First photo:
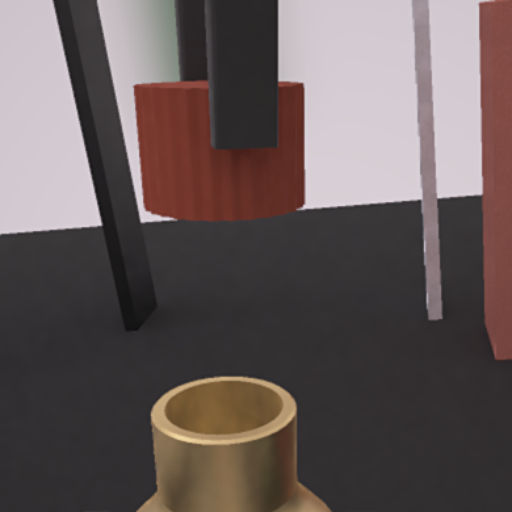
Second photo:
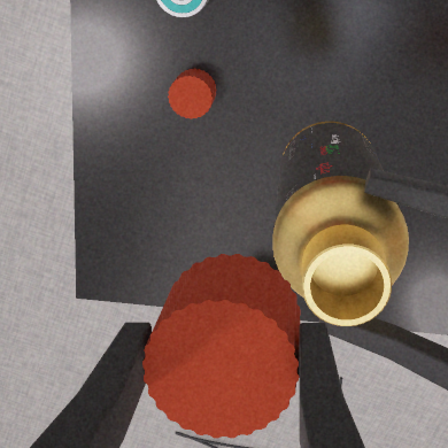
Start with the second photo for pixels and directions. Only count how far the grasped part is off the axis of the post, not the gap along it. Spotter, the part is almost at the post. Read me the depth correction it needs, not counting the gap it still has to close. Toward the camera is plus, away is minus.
-6 mm
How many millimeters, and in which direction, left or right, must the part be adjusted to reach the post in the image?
28 mm, right
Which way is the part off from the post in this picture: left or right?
left
